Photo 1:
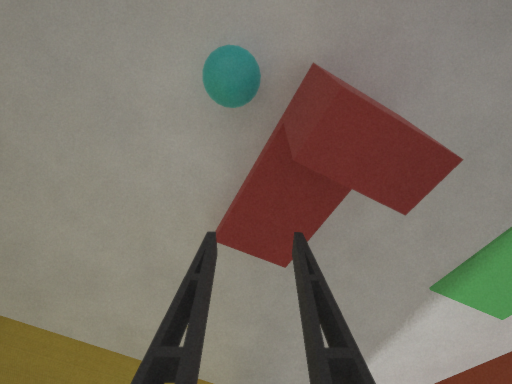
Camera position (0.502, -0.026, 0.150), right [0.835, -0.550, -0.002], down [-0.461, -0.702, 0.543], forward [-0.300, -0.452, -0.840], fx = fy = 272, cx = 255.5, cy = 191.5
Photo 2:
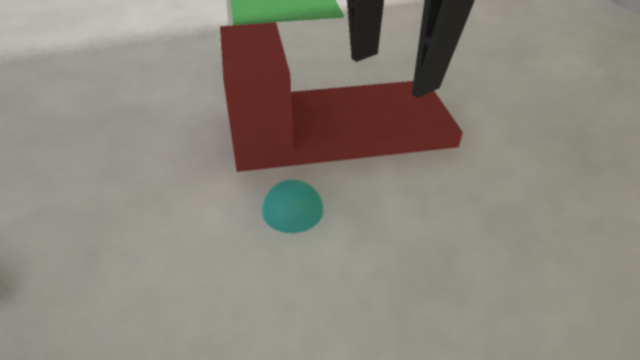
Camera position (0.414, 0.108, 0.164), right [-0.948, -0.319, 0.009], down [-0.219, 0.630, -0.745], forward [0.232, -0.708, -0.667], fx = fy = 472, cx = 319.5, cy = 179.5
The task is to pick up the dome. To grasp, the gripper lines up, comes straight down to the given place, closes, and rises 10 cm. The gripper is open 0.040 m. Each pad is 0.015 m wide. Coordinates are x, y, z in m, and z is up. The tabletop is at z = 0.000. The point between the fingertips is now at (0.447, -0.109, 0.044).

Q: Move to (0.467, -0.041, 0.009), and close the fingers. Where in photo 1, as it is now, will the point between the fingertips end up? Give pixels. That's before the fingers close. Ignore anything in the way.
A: (214, 92)

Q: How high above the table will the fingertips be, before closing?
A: 0.009 m

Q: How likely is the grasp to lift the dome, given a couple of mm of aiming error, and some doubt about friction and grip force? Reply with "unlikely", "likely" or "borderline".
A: borderline
